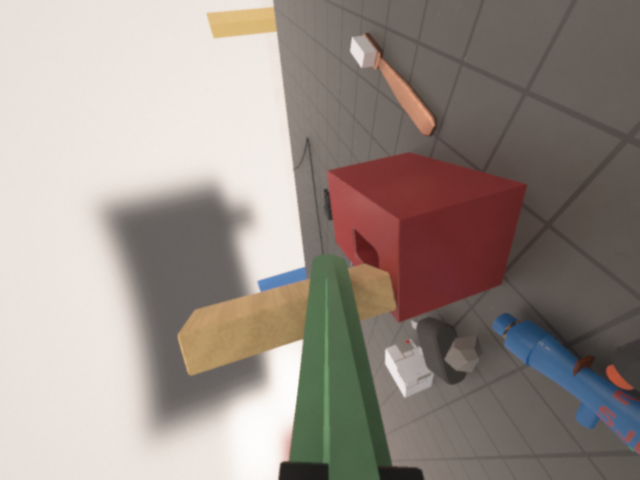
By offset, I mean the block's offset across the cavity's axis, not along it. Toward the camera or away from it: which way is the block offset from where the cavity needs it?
Toward
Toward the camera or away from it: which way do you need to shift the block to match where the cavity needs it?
Away
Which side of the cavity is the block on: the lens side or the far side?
the lens side
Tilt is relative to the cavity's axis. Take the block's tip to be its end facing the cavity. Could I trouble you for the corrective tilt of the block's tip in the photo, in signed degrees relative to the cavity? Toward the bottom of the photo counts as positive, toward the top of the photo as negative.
-1.8°
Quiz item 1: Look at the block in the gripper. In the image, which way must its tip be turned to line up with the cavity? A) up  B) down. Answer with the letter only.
A
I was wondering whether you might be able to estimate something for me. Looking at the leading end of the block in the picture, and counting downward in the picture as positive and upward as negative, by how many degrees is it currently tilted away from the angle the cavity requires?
+1.8°
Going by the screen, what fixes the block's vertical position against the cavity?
Bring it higher
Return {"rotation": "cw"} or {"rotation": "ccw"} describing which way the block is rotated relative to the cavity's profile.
{"rotation": "ccw"}
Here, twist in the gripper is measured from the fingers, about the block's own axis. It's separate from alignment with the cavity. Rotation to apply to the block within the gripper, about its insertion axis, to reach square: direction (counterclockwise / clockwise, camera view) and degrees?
clockwise, 23.3°
